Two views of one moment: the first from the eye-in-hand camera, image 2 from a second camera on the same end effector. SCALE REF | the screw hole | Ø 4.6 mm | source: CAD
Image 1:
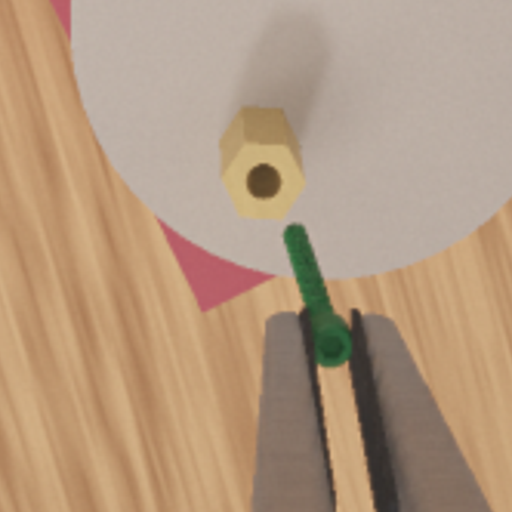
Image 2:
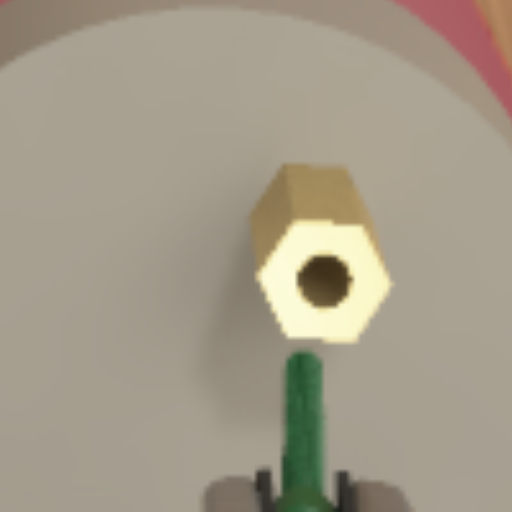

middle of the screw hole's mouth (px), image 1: (263, 181)
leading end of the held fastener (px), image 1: (294, 234)
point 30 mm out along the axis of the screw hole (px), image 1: (276, 300)
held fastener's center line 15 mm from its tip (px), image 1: (315, 298)
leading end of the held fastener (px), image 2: (304, 368)
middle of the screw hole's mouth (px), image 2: (324, 281)
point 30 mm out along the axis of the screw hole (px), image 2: (365, 467)
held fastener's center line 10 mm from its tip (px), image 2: (303, 432)
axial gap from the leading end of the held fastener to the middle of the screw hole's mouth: 1.5 cm
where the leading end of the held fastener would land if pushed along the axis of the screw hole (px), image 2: (288, 283)
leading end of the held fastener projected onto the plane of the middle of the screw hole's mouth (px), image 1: (287, 180)
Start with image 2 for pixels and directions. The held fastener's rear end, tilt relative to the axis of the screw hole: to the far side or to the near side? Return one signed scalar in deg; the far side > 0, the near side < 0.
-1.2
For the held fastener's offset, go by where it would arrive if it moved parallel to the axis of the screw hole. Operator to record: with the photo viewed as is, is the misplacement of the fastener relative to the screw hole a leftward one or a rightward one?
Leftward
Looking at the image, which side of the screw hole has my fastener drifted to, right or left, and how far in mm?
Left, 3 mm
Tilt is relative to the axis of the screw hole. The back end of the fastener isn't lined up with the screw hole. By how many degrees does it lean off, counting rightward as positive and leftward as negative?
-4.9°
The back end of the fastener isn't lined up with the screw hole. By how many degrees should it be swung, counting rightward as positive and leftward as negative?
+4.9°
